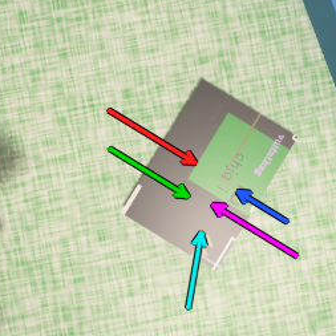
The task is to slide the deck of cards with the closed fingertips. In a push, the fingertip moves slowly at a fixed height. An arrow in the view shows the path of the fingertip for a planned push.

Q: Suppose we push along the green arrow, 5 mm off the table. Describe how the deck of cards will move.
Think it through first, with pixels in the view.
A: The push goes from (110, 148) to (187, 196).
In the view, it goes mostly right.
The center of mass is at (209, 174).
The push's line passes below the center of mass.
Pushing right, below the center of mass, turns it counterclockwise.
Answer: It slides, and turns counterclockwise by about 25° (seen from above).
